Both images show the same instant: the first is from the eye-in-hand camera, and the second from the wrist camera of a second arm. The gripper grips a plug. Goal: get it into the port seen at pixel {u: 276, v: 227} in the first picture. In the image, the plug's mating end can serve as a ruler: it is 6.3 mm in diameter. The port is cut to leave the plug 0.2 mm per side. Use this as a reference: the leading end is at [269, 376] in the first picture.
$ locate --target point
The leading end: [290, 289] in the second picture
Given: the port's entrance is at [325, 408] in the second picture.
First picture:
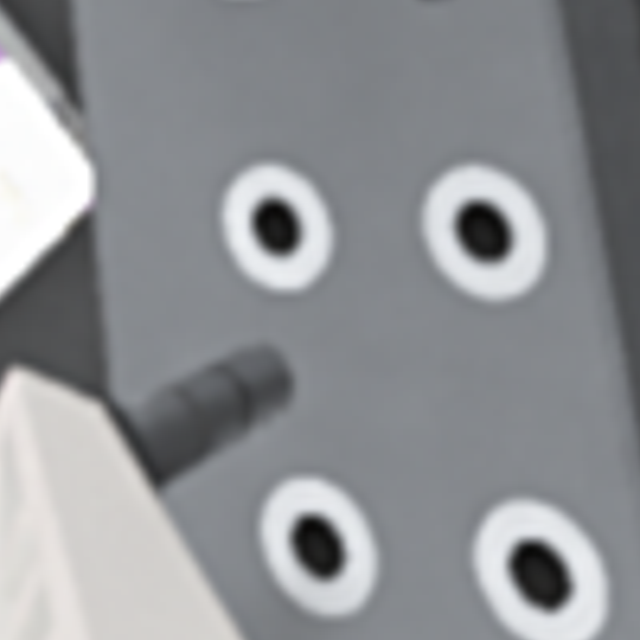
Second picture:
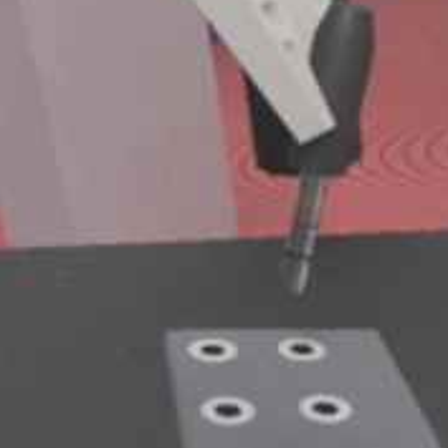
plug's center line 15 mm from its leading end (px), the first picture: [186, 423]
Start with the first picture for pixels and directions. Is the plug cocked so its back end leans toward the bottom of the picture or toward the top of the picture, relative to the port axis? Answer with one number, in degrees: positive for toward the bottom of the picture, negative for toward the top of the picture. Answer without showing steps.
0
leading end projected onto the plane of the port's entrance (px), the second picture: [281, 395]
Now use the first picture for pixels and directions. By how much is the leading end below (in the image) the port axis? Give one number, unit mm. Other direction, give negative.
6
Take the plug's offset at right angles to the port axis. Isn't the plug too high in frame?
No
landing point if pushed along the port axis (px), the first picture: [367, 296]
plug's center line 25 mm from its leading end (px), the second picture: [312, 188]
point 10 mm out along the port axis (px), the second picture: [329, 372]
